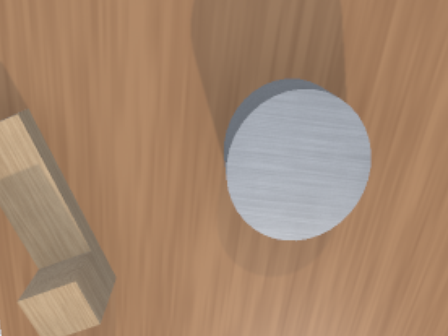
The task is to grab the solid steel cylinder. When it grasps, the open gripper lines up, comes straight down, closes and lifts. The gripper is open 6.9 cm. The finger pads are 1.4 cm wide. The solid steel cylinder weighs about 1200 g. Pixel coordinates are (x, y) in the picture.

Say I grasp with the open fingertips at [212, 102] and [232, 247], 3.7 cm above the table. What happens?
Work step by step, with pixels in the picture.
Way in: clear.
The fingers overlap it by 0.7 cm from their tips.
They meet a corner or a slope.
That's too steep for friction to hold.
Answer: It slips out as the fingers close.
